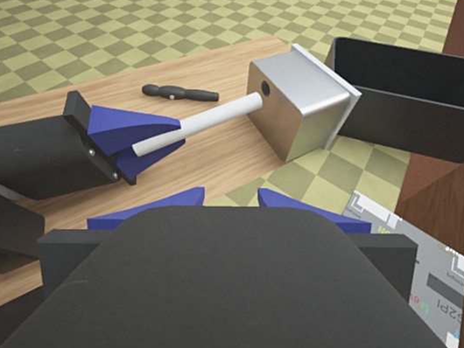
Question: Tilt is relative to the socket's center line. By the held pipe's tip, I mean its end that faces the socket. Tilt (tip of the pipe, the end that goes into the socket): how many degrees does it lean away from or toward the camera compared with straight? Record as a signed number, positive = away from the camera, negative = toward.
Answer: -3°
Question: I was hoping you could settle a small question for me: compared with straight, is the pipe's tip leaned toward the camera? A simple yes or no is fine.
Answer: Yes
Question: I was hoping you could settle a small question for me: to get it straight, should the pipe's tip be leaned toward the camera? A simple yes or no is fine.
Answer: No
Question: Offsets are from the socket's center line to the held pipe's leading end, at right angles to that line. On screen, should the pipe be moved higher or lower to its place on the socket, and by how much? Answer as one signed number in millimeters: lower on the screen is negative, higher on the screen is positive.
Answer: +8 mm
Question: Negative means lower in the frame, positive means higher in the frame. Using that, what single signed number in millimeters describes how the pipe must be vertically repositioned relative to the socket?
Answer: +8 mm
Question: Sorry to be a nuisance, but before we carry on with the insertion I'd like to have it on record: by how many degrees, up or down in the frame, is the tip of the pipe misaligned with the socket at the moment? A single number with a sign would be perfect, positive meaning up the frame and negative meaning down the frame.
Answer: +3°
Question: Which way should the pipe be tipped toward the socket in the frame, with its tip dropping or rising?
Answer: dropping
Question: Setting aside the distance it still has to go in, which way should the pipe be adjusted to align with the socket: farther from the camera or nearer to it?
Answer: Farther
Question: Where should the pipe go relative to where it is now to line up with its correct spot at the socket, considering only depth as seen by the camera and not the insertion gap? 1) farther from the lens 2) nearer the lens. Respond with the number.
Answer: 1
